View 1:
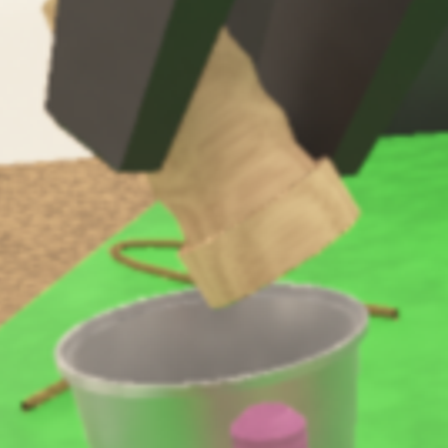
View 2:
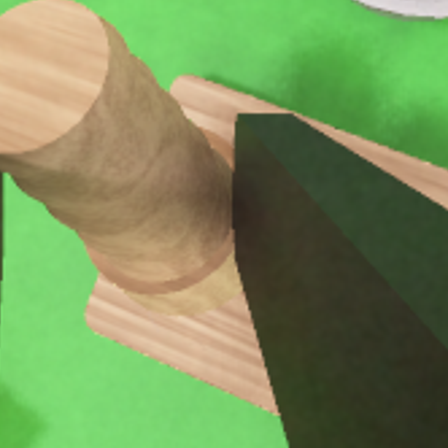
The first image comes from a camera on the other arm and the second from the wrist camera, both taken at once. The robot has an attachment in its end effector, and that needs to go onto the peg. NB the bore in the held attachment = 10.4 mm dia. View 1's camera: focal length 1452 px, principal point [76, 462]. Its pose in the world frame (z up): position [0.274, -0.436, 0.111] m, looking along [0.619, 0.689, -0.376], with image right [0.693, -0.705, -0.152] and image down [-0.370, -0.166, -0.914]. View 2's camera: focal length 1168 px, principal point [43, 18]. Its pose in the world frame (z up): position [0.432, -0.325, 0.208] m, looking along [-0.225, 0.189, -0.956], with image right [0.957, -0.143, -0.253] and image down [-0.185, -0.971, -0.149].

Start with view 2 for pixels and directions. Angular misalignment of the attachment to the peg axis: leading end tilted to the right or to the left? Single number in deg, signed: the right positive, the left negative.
13.9

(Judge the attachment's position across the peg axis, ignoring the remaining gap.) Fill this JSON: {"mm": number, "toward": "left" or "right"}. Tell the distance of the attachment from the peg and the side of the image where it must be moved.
{"mm": 2, "toward": "left"}

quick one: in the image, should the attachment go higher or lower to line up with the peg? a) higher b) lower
a

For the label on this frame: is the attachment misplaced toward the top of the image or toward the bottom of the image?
Bottom

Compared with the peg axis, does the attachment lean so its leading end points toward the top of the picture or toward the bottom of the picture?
down

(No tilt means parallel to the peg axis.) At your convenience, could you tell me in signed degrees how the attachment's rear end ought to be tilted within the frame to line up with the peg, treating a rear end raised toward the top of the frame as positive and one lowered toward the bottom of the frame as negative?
-22.5°
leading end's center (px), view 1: [285, 261]
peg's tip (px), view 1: [266, 410]
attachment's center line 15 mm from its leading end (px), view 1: [220, 158]
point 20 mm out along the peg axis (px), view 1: [249, 262]
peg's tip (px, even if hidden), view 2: [191, 197]
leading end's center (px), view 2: [188, 231]
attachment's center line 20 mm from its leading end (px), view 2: [121, 164]
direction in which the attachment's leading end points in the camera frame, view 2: [0.46, 0.50, 0.73]
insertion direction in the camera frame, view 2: [0.25, 0.15, 0.96]
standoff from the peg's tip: 20 mm
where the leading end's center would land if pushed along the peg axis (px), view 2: [207, 227]
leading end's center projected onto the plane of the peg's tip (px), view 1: [300, 411]

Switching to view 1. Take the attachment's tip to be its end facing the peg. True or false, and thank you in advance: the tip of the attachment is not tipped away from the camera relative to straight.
True
